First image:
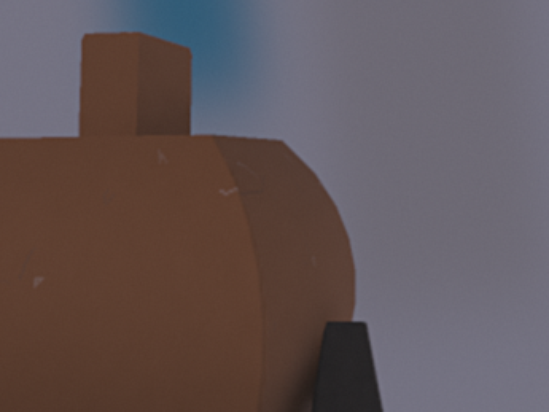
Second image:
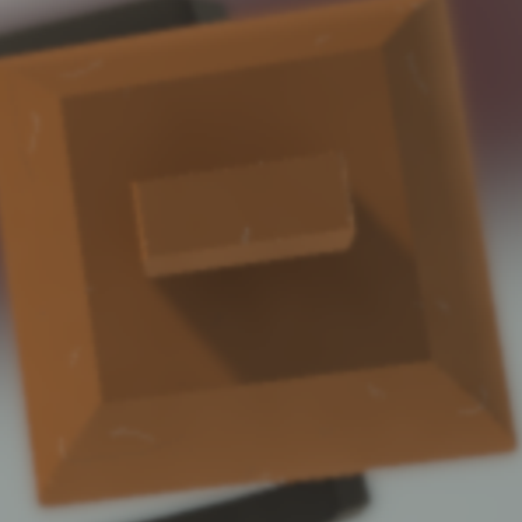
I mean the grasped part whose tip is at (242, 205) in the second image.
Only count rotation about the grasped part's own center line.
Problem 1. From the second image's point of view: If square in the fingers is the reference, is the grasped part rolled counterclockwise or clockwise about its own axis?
Clockwise
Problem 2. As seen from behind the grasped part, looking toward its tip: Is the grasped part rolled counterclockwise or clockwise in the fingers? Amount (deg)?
7.7 deg counterclockwise
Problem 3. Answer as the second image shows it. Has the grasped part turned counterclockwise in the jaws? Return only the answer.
No
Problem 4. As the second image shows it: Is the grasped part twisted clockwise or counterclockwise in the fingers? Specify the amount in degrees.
7.7 deg clockwise
